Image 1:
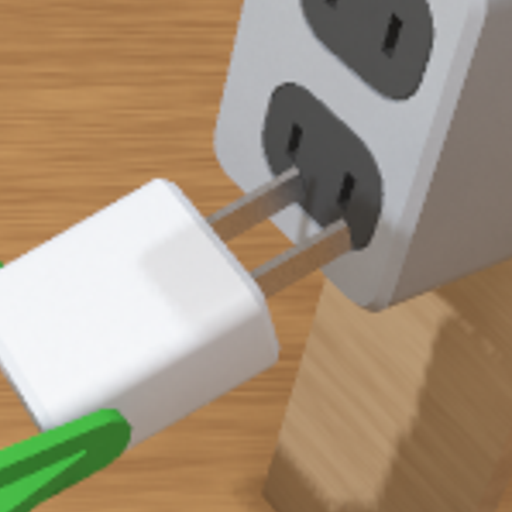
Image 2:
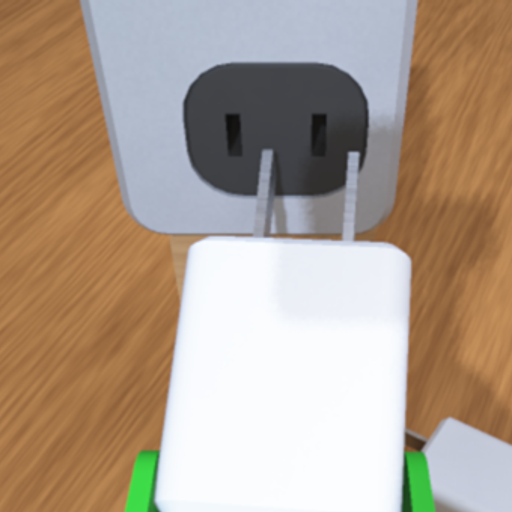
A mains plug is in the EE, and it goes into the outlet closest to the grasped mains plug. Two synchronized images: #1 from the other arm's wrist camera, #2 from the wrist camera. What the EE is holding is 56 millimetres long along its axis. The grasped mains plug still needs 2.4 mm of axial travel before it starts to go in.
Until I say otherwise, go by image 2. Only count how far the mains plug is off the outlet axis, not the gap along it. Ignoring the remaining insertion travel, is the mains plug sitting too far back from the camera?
Yes.
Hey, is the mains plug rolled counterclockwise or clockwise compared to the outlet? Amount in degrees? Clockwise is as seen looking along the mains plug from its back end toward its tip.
counterclockwise, 2.4°
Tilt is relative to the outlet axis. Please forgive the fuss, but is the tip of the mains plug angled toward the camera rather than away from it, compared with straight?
Yes
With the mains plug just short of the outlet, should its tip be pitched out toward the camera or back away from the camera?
Back away from the camera
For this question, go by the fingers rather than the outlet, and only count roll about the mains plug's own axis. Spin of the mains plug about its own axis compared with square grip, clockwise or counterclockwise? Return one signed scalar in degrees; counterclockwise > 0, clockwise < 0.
3.2
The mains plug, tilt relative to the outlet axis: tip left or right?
right
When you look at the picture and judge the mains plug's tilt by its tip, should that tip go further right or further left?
The tip should go further left.
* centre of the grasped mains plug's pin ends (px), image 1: (325, 205)
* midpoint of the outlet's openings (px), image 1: (319, 166)
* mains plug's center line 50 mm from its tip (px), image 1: (48, 366)
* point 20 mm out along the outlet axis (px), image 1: (215, 203)
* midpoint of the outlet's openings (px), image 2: (276, 135)
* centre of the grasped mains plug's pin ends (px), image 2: (311, 162)
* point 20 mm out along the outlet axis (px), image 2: (272, 215)
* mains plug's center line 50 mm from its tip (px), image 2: (282, 487)
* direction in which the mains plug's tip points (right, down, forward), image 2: [0.08, -0.95, 0.30]
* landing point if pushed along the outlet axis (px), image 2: (311, 153)
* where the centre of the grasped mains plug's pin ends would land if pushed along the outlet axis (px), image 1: (337, 201)
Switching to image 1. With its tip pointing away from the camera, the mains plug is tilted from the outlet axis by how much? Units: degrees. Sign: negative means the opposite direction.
-20.7
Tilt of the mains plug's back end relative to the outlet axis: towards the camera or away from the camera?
away
